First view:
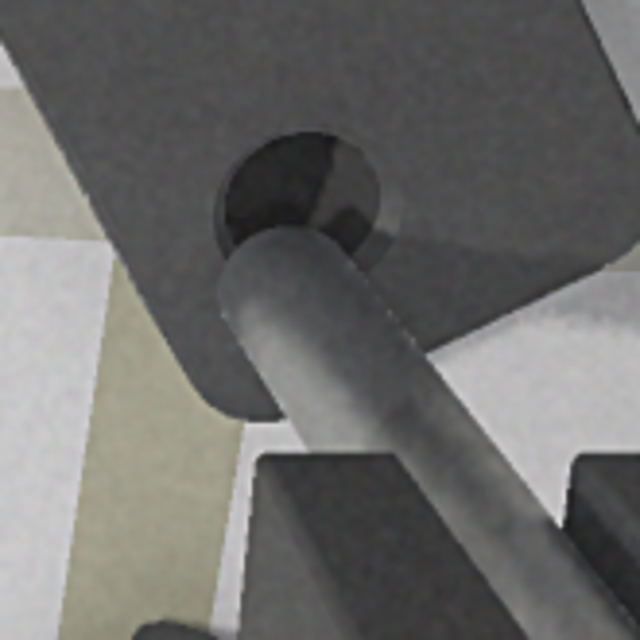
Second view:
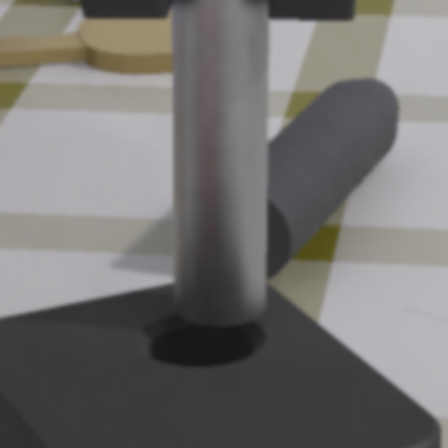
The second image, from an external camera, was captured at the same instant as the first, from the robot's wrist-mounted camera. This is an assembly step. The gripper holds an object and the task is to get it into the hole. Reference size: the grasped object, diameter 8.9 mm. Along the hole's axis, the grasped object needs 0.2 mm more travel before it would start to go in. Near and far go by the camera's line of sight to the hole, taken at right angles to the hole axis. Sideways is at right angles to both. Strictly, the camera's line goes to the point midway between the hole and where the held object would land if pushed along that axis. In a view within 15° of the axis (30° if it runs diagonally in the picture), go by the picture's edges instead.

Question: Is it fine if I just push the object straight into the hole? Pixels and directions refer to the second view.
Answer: Not yet. Shift the object 2 mm left and 5 mm closer to the camera. Then guide it straight in.
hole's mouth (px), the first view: (308, 211)
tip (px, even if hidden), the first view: (281, 282)
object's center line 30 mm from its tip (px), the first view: (464, 541)
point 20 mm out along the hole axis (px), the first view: (433, 365)
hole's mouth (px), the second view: (201, 338)
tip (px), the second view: (219, 314)
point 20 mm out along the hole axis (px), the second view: (196, 140)
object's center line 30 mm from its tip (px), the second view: (221, 16)
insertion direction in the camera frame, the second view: [0.00, 0.89, 0.46]
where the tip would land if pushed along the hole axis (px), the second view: (219, 316)
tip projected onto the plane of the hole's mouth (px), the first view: (280, 280)
